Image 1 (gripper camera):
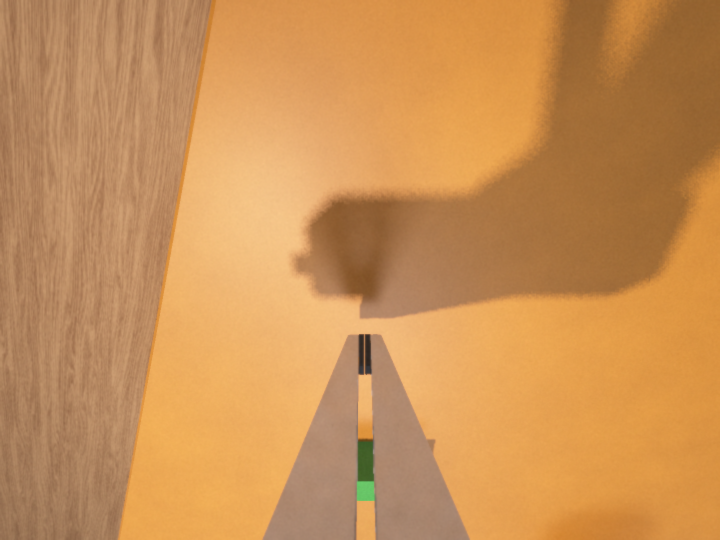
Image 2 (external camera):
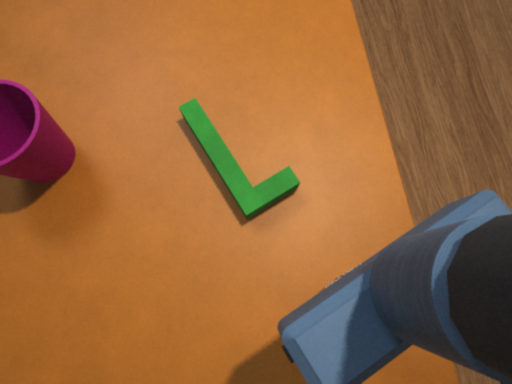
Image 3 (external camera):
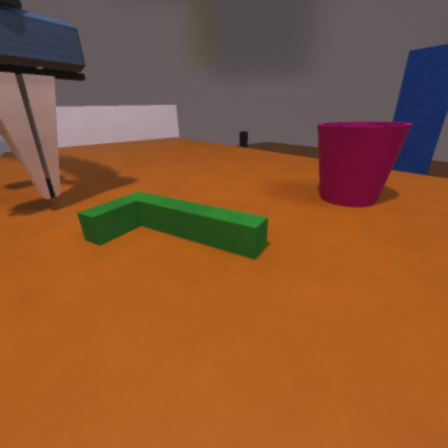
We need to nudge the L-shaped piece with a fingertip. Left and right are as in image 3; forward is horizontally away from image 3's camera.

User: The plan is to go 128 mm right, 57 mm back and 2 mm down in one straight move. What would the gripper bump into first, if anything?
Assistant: The L-shaped piece
